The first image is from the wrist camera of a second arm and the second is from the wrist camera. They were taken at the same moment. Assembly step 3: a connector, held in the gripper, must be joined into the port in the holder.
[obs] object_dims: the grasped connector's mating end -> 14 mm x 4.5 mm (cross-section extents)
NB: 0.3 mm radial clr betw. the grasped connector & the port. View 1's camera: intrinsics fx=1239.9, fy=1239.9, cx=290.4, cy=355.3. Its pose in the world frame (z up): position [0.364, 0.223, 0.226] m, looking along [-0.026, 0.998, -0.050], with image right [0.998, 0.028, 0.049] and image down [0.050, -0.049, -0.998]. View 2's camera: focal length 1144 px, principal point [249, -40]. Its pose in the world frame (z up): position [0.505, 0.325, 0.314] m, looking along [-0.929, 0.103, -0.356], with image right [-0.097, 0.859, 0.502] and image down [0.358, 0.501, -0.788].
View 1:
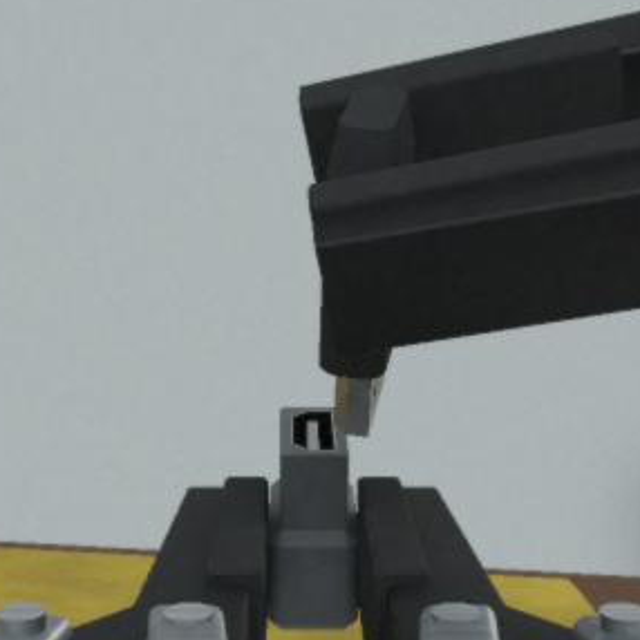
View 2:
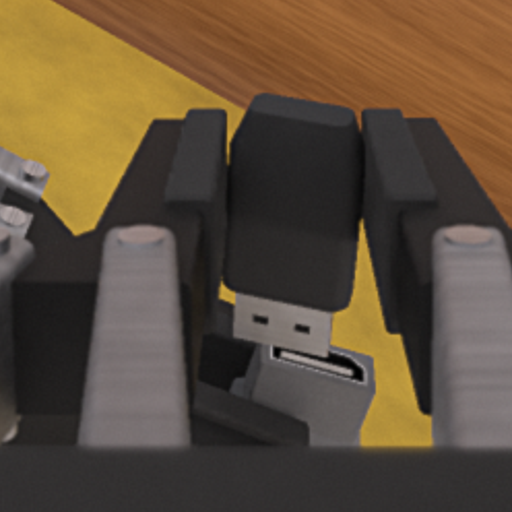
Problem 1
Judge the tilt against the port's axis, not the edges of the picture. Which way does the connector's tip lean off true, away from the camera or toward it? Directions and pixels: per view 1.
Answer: Away
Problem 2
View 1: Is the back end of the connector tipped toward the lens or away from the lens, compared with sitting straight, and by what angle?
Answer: Toward the lens, 13°
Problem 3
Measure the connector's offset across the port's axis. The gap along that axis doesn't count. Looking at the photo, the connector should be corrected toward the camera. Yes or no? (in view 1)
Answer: No
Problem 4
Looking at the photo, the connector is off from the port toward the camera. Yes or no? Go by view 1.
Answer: Yes
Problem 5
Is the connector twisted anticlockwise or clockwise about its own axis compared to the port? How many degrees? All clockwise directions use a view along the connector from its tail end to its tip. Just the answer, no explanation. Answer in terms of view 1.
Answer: clockwise, 12 deg
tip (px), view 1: [358, 405]
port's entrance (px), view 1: [312, 430]
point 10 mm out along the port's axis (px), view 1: [313, 356]
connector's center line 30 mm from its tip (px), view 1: [370, 175]
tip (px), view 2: [282, 338]
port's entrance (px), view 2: [318, 359]
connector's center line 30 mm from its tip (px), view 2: [297, 160]
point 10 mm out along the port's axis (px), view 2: [338, 307]
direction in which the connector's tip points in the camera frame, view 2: [-0.06, 0.93, 0.35]
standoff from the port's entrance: 6 mm
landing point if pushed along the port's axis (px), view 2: [271, 370]
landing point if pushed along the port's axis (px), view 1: [357, 450]
